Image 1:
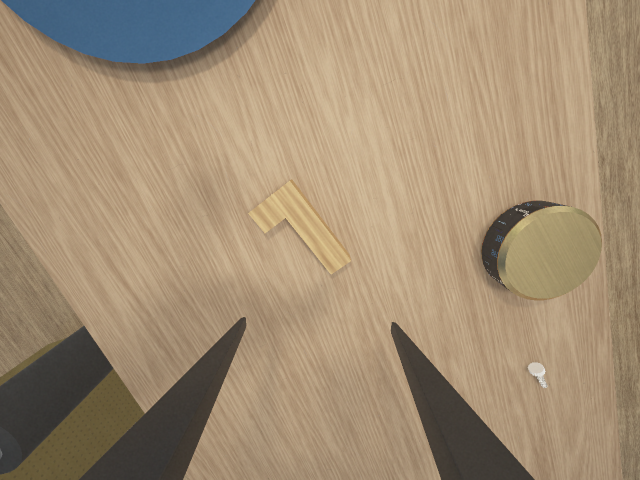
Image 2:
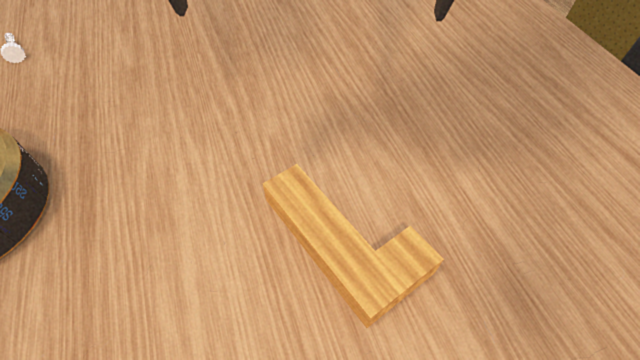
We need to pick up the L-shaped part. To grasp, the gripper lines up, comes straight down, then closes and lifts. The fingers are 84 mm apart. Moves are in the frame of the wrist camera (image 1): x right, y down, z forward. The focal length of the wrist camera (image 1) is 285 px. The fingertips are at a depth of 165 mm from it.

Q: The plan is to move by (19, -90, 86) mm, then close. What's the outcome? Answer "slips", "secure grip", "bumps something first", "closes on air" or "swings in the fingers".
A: bumps something first

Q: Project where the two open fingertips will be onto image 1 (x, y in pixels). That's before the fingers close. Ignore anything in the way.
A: (292, 191) and (388, 194)

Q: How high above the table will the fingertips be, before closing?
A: 8 mm

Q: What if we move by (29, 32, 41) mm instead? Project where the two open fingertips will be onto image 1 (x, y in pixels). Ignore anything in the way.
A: (300, 349) and (417, 353)

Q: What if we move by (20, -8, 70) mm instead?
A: (291, 287) and (393, 290)

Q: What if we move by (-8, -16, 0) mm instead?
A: (232, 294) and (376, 299)

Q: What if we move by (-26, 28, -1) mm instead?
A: (200, 371) and (346, 376)
